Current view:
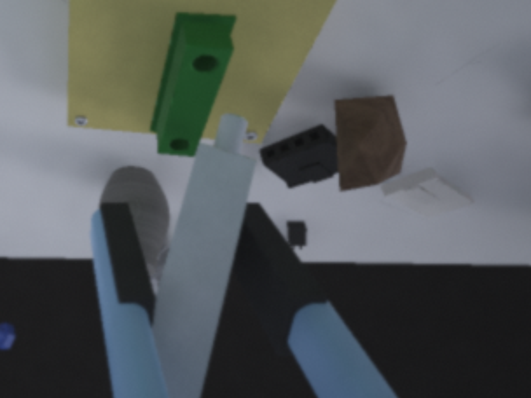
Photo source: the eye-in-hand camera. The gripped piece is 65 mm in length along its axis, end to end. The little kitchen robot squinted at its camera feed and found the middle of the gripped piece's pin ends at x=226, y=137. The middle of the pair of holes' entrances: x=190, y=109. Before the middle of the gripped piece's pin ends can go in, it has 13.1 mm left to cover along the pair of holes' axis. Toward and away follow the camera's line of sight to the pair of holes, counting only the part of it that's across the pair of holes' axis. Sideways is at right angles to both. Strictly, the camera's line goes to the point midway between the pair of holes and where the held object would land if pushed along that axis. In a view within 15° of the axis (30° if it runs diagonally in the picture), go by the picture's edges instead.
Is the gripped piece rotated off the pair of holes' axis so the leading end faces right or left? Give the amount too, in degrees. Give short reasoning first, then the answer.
Leading end at x=226, y=137
50 mm back along its center line: x=177, y=324
If it were straight, that would be at x=268, y=338
The difference has a component of 92.3 px left
At about 4.74 px/mm, that's 92.3 / 4.74 = 19.5 mm
Its rear end leans asin(19.5 / 50) = 23° that way, so its leading end points right
=> Right, 23 degrees

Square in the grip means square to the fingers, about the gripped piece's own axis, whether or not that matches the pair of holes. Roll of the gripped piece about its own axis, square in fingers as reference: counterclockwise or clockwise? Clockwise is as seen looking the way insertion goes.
Counterclockwise

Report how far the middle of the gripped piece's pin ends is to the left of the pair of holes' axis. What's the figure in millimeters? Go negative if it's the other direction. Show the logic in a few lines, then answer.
Leading end at x=226, y=137, pair of holes at x=190, y=109
Gap along the axis ≈ 13.1 mm
Pushed straight in, it lands at x=219, y=102
Its miss has a component of 29.4 px right
Scale that way ≈ 3.45 px/mm
Offset = 29.4 / 3.45 = 8.5 mm
=> -8.5

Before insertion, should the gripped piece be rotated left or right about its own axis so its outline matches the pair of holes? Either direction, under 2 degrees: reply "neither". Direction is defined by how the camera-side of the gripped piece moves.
Right

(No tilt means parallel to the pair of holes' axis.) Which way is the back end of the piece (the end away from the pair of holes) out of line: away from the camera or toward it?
Away from the camera

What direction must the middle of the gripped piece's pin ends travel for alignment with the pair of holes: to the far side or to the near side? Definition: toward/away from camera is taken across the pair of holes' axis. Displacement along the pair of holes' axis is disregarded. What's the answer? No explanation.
Far side
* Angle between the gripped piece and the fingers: 54 degrees
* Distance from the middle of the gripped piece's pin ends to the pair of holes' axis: 8.7 mm
